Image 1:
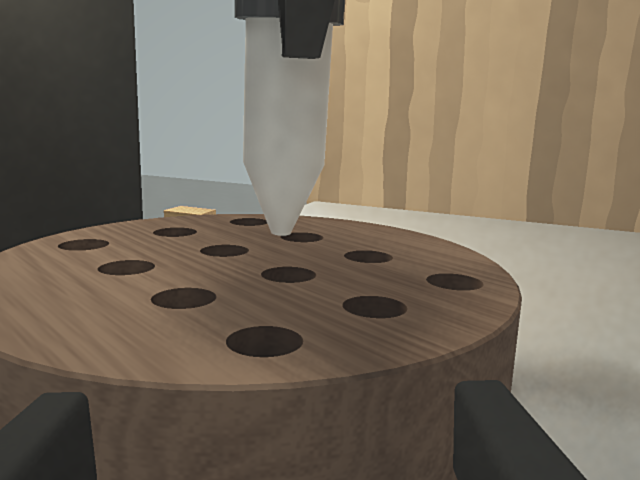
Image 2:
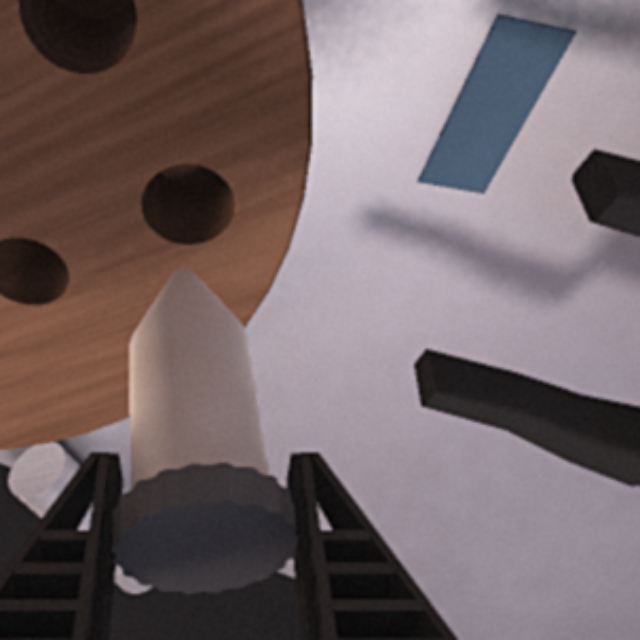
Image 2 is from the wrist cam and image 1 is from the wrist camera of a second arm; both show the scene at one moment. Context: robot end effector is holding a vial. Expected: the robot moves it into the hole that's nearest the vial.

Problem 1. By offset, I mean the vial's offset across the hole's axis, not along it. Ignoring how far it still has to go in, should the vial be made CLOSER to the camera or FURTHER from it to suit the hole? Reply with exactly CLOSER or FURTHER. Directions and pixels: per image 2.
FURTHER
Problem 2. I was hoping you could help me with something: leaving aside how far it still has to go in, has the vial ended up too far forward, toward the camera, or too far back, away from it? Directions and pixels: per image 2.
forward
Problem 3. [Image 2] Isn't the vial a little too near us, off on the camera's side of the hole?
Yes
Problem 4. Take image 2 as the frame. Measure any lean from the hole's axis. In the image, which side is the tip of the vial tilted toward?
Left
